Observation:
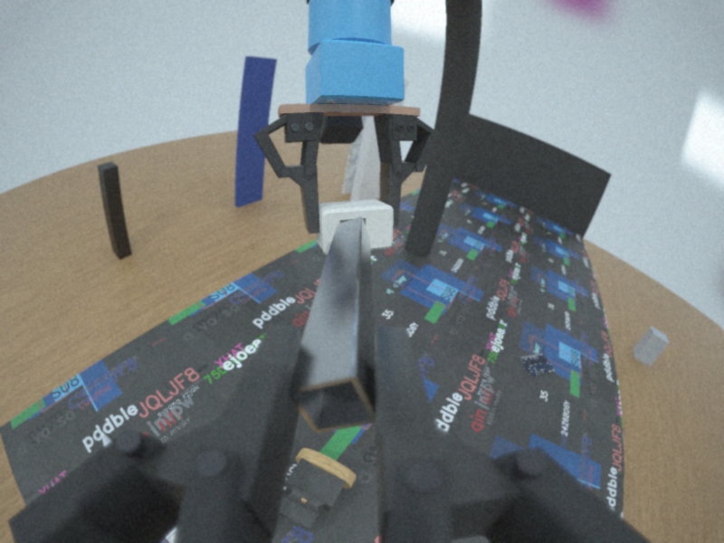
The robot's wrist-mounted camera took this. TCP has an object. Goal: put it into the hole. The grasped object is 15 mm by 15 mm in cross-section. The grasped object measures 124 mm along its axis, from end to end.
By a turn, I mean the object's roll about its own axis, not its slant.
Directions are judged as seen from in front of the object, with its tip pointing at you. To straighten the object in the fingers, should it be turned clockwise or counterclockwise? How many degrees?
Counterclockwise, 19°

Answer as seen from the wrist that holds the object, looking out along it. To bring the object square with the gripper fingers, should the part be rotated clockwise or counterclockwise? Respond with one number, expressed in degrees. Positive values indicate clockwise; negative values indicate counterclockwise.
19

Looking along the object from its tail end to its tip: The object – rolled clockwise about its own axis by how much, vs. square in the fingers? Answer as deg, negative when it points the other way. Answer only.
-19

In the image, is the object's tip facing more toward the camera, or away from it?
Away
